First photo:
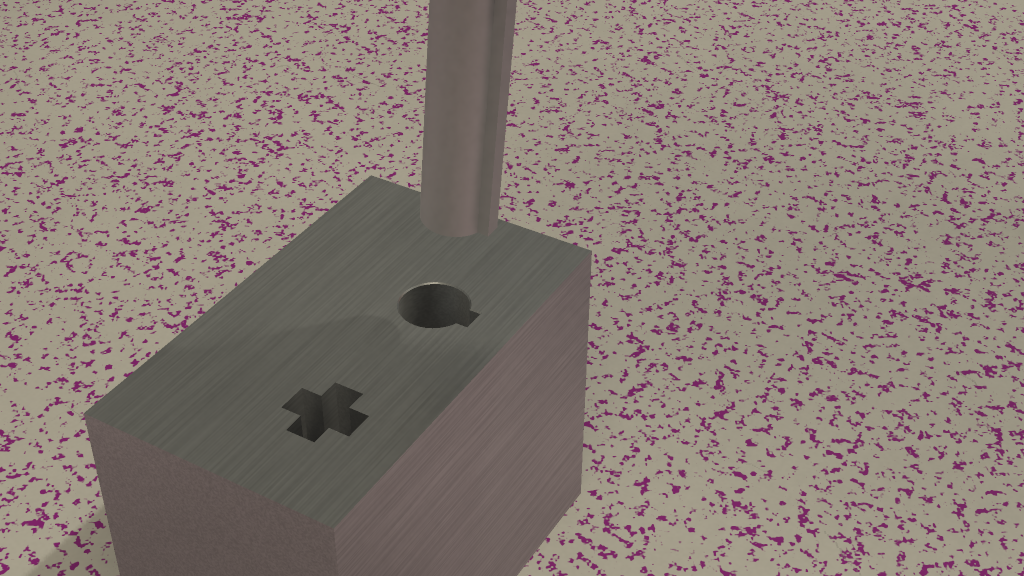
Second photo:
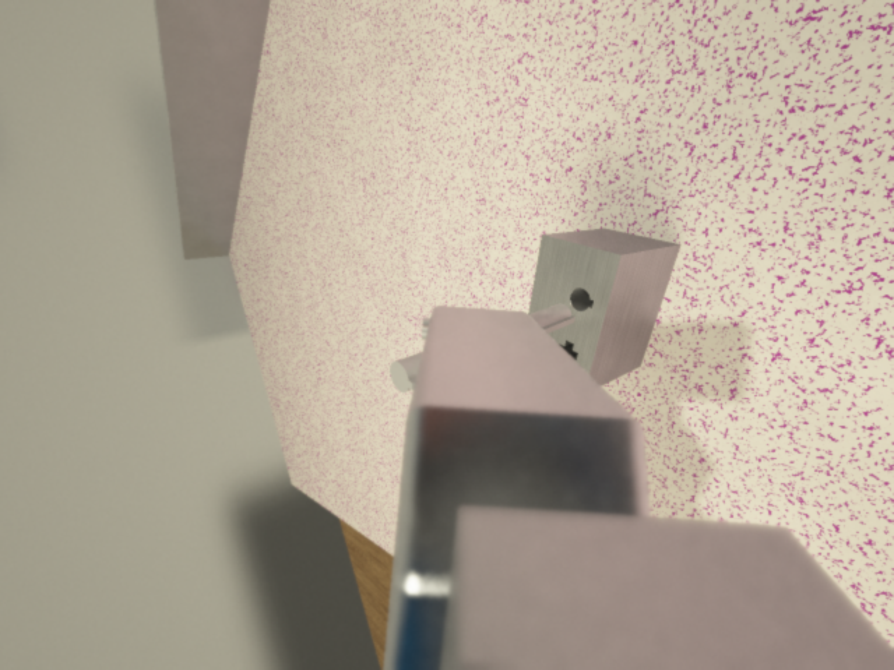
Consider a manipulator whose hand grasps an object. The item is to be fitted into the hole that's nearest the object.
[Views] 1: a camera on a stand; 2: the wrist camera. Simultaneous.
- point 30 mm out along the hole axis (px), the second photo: (533, 312)
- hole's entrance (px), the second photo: (579, 299)
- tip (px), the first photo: (454, 215)
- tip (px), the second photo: (561, 314)
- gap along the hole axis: 18.0 mm
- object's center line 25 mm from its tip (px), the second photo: (522, 329)
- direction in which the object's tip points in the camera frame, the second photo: [0.75, -0.25, 0.61]
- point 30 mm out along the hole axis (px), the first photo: (428, 122)
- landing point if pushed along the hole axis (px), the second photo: (588, 307)
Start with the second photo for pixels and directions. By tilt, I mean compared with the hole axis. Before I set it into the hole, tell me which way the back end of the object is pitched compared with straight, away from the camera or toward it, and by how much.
Toward the camera by 4°
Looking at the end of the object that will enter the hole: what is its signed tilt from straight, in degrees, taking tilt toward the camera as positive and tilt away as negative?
-4°
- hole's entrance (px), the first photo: (434, 304)
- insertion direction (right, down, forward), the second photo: [0.80, -0.21, 0.56]
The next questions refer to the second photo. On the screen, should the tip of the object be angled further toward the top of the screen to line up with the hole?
No
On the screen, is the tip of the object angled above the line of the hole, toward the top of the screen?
Yes
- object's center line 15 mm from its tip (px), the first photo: (459, 121)
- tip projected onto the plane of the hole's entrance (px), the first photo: (456, 321)
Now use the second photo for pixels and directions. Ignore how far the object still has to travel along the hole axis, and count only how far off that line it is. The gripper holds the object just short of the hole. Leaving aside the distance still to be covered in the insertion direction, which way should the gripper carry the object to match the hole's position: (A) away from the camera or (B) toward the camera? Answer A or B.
A
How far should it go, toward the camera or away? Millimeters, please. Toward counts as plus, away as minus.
-3.1 mm
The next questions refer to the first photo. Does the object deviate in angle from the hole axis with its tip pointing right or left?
left
